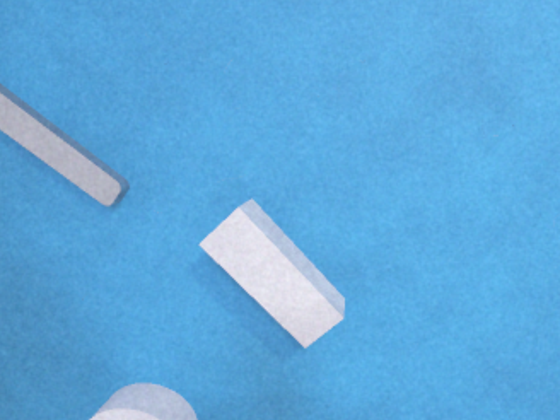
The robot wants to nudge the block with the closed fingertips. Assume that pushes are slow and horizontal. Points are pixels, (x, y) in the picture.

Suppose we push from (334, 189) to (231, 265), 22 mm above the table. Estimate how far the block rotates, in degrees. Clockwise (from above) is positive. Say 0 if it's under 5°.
-41
